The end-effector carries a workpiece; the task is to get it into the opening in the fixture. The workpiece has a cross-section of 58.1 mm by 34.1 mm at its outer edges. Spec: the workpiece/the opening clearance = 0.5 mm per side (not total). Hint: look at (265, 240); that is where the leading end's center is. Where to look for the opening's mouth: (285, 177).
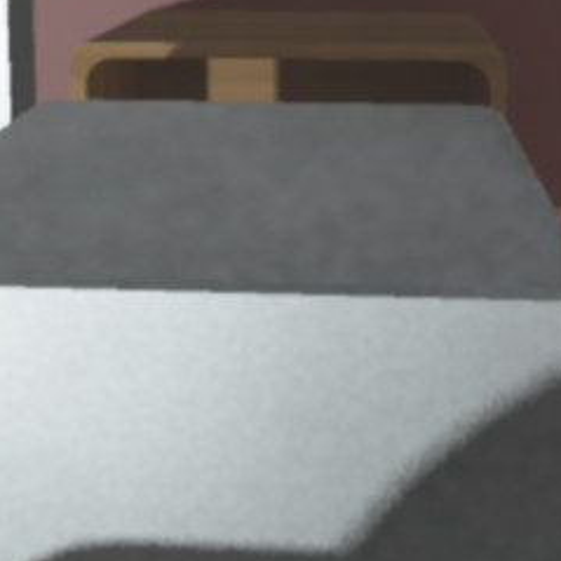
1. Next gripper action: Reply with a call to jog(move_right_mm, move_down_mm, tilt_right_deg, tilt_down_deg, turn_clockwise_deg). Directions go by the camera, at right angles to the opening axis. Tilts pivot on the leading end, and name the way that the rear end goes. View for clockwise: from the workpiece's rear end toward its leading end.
jog(0.0, -0.2, 0, 0, 0)
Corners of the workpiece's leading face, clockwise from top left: (30, 103), (506, 109), (499, 377), (38, 363)
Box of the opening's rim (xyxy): [84, 56, 491, 297]
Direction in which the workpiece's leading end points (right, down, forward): [0.07, -0.13, 0.99]
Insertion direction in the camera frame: [0.07, -0.13, 0.99]

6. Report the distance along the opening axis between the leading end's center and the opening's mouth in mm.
Unclear from nearly end-on: probably 22 to 40 mm. A look from the side would help.
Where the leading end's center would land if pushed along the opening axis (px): (285, 178)
